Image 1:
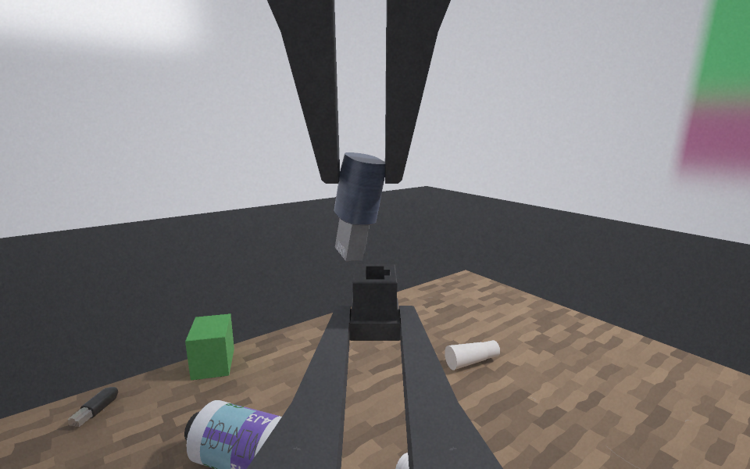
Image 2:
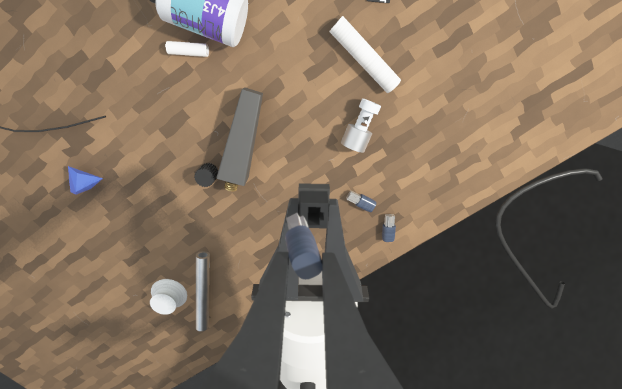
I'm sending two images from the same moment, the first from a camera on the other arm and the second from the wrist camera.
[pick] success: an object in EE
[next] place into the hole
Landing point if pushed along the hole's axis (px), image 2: (296, 216)
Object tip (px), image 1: (348, 254)
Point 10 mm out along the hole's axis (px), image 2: (314, 225)
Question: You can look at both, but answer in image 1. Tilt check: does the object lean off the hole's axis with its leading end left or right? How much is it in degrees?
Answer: Left, 10°
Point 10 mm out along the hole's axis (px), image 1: (375, 248)
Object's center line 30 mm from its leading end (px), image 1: (361, 177)
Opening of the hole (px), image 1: (375, 272)
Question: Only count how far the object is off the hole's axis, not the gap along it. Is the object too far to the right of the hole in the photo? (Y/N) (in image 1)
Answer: N
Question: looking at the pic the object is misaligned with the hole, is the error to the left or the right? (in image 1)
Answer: to the left
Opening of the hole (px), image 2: (314, 216)
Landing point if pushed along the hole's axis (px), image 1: (348, 272)
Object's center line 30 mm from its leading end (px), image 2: (305, 256)
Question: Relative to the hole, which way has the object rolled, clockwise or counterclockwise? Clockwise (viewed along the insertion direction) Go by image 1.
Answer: Counterclockwise
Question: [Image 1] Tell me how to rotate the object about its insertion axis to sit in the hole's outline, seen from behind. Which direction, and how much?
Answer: Clockwise, 25 degrees
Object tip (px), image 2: (295, 222)
